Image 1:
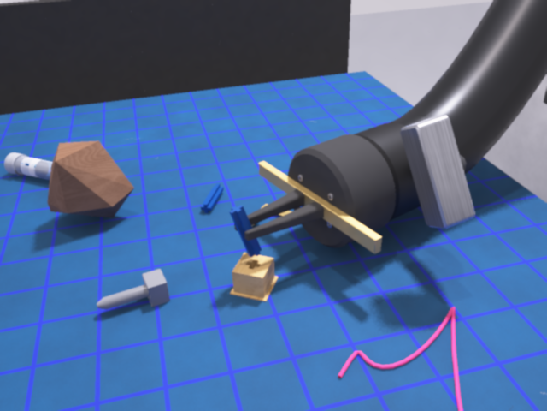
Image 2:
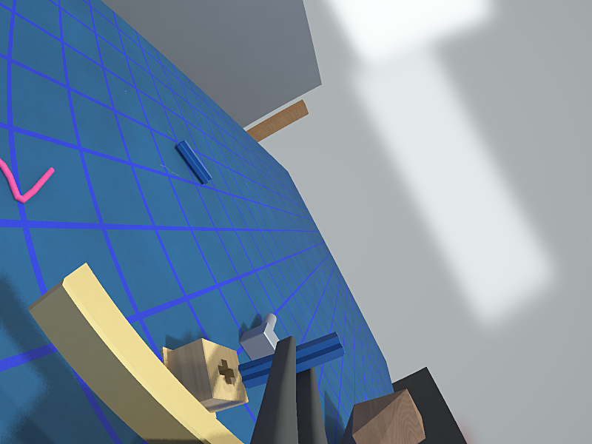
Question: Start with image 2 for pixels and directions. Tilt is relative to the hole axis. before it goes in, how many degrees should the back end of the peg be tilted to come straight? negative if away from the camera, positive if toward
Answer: +18°
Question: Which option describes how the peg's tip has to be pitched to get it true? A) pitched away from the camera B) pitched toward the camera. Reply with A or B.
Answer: A
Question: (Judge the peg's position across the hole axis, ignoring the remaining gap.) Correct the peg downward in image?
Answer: No
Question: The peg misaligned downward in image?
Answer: Yes
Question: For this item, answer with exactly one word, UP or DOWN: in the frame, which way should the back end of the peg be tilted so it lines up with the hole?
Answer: UP
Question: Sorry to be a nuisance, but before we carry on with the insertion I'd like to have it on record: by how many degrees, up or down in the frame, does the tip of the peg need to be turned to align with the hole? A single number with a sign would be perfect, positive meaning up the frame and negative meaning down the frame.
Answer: -4°
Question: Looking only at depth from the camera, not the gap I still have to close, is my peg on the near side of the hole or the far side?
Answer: It's on the near side.
